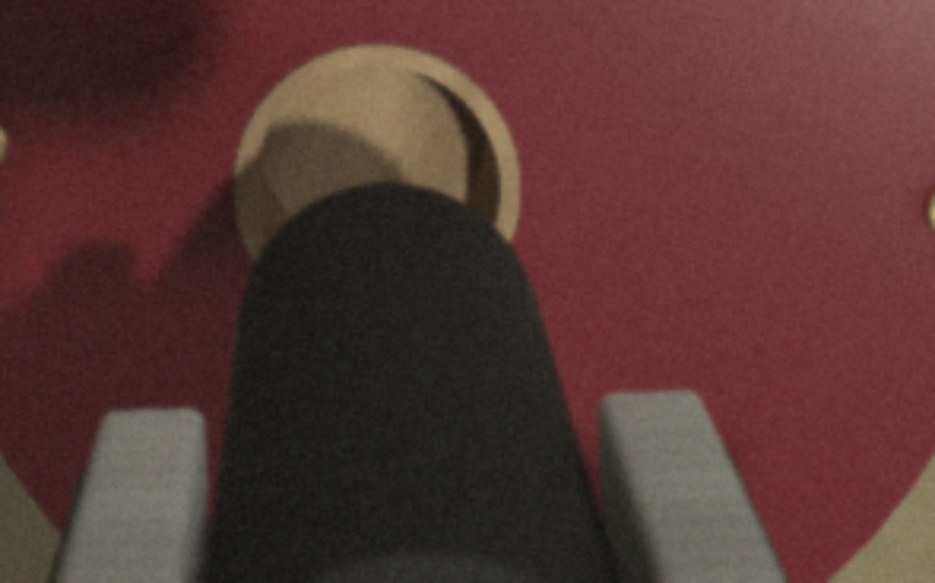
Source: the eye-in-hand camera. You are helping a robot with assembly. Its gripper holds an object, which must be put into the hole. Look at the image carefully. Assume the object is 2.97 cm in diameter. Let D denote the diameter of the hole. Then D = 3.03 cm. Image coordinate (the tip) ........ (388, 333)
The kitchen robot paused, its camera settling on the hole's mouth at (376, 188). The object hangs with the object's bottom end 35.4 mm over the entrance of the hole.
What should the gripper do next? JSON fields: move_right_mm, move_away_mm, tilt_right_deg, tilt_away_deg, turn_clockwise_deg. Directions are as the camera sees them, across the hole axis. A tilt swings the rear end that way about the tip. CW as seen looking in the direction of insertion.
{"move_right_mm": 0.0, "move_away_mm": 0.1, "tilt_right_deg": 0, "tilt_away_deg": 0, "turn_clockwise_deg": 0}
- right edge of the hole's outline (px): (500, 179)
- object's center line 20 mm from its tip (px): (398, 452)
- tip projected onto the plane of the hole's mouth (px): (376, 188)
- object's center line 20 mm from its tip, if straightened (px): (398, 452)
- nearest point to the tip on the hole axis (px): (388, 334)
